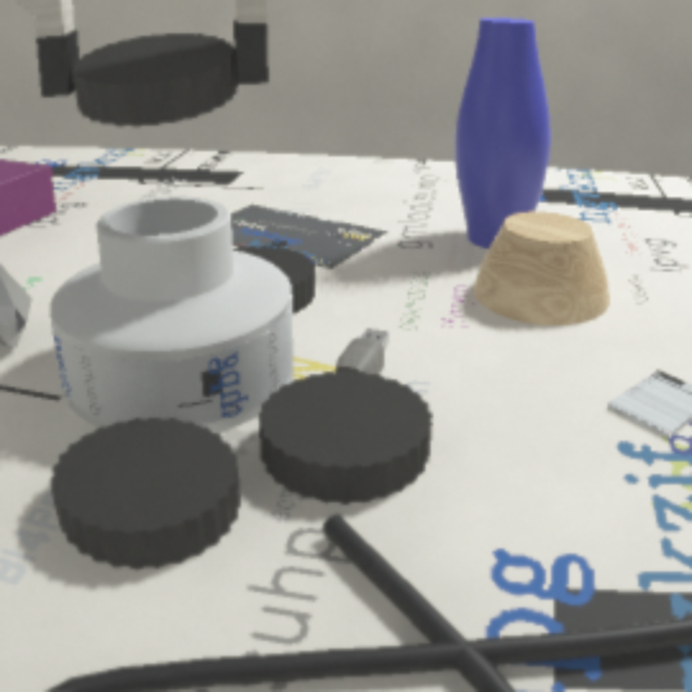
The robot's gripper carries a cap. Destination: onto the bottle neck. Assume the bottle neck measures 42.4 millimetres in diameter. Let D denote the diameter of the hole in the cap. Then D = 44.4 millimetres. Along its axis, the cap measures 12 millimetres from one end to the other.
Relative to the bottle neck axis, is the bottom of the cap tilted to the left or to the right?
Right

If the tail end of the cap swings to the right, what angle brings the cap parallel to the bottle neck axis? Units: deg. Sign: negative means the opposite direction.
3

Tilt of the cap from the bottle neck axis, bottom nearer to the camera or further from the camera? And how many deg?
10° further

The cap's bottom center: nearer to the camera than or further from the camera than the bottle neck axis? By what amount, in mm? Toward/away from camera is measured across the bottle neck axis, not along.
Unclear from this view: probably between 0.0 mm and 11.0 mm further. I'd look again from closer, or from another side.
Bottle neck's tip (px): x=162, y=216
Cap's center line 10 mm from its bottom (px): x=153, y=63
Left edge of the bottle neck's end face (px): x=98, y=221
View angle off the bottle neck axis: 72°
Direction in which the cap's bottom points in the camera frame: [0.04, 0.85, 0.52]
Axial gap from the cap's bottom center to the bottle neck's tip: 37.9 mm
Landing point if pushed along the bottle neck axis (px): x=166, y=214
